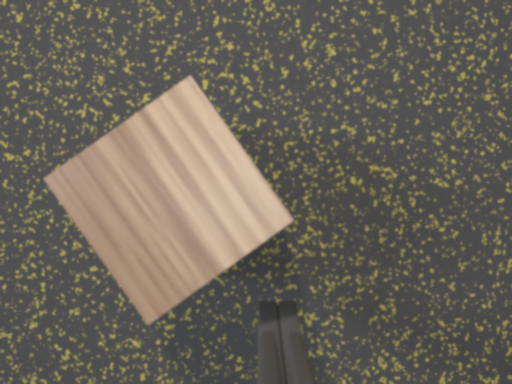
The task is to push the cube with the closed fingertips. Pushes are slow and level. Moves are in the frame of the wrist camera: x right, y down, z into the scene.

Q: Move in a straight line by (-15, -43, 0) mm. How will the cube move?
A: It slides, and turns counterclockwise by about 25° (seen from above).

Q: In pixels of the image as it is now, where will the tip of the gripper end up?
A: (236, 197)

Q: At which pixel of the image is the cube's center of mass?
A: (191, 197)
